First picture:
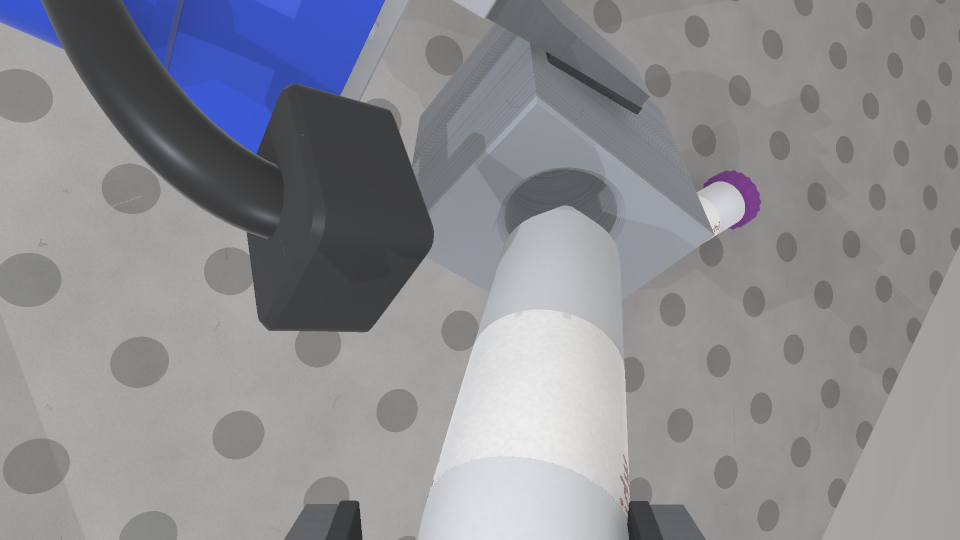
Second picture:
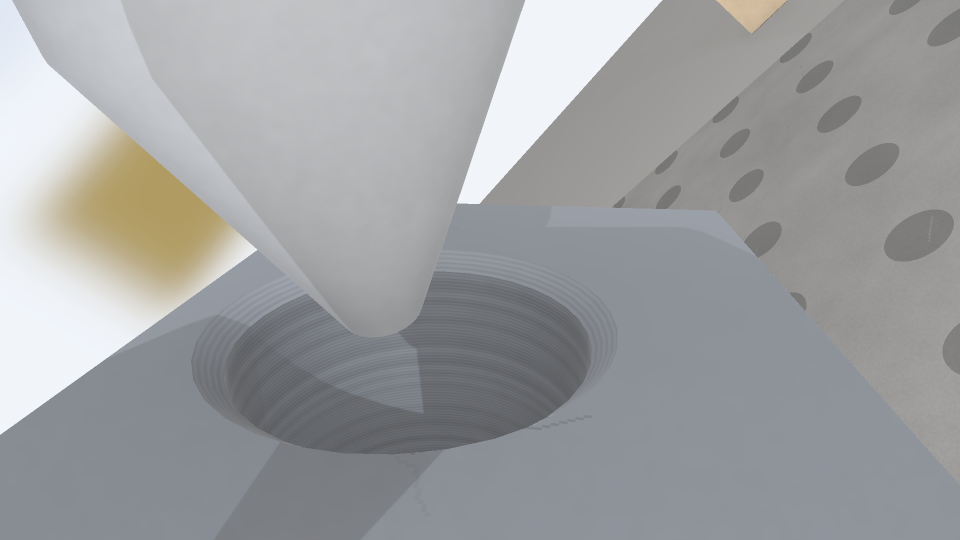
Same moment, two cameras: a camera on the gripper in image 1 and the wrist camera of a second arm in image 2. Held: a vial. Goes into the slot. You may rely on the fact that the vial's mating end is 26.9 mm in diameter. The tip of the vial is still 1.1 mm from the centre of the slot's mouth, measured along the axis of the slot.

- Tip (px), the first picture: (566, 217)
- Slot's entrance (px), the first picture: (561, 221)
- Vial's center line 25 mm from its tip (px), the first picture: (559, 266)
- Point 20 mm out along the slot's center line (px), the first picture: (568, 274)
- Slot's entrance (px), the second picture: (412, 318)
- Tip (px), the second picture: (382, 309)
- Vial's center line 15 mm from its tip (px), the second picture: (339, 143)
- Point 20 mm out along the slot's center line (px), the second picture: (397, 69)
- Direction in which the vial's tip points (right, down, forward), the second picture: [0.09, 0.79, 0.60]
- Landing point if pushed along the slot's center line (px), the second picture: (383, 320)
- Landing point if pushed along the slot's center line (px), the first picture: (565, 214)
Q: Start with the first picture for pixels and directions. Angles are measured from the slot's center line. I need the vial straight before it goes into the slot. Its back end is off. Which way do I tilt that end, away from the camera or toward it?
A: Away from the camera.
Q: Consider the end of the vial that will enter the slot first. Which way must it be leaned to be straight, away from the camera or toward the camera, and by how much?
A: Toward the camera, 13.8°
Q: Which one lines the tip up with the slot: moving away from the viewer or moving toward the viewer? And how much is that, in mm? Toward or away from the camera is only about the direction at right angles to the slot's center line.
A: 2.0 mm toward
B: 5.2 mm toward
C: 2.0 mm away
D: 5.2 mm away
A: C
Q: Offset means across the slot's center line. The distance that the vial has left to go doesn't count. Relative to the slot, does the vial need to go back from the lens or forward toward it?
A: Back from the lens, 2.0 mm.
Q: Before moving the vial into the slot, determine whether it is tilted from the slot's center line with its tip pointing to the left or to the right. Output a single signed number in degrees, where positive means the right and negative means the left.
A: 7.3
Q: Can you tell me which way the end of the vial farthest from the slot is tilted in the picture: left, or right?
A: Left
